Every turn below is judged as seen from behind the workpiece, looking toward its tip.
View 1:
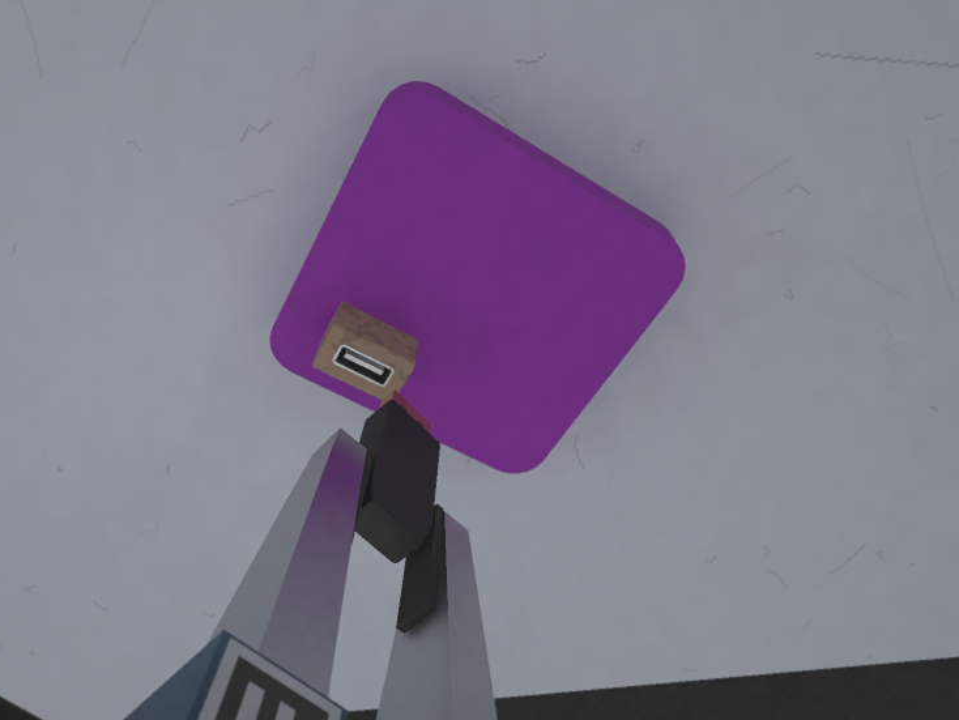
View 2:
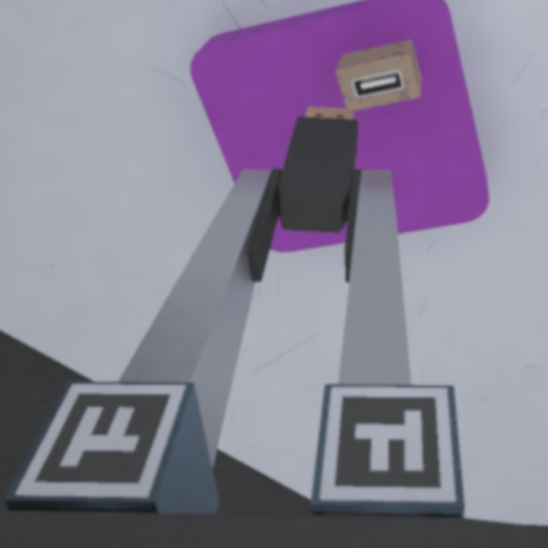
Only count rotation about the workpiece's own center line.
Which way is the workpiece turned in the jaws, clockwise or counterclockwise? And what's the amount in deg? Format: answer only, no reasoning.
3° clockwise
